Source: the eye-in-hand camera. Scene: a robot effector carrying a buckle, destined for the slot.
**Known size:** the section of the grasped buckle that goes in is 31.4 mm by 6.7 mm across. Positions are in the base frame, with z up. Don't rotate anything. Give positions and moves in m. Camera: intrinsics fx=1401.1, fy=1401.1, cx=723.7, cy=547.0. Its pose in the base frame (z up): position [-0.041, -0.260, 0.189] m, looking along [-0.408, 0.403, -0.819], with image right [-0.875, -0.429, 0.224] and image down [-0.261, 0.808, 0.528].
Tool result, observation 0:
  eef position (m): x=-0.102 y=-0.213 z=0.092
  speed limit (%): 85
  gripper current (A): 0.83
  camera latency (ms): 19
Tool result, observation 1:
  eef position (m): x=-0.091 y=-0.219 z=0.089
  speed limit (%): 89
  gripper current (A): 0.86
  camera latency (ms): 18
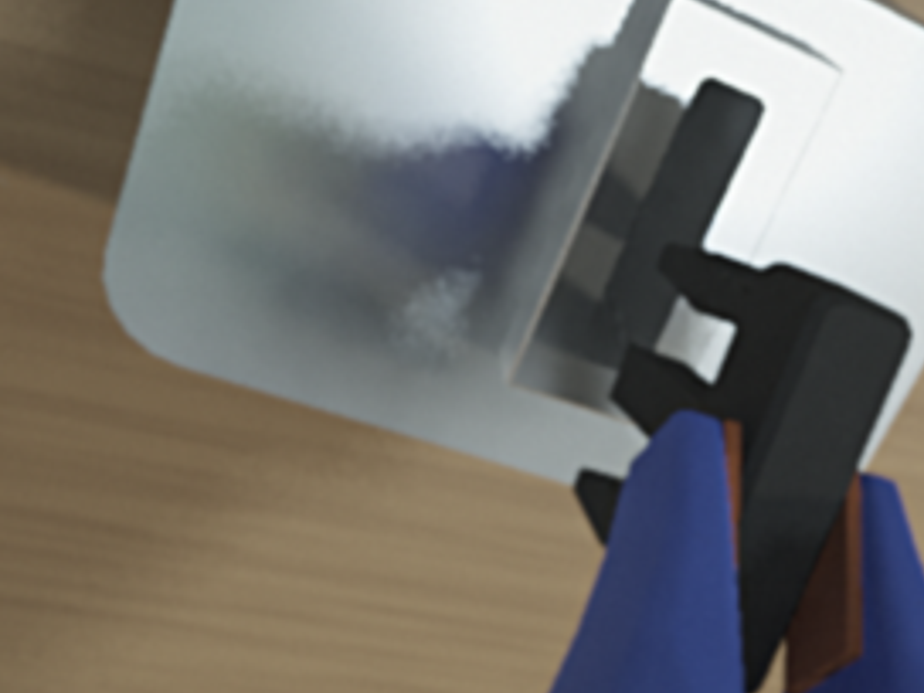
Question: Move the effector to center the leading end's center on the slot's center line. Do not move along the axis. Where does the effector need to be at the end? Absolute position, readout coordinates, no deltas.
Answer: x=-0.089 y=-0.233 z=0.089

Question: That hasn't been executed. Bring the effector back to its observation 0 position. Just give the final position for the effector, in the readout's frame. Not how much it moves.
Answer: x=-0.102 y=-0.213 z=0.092
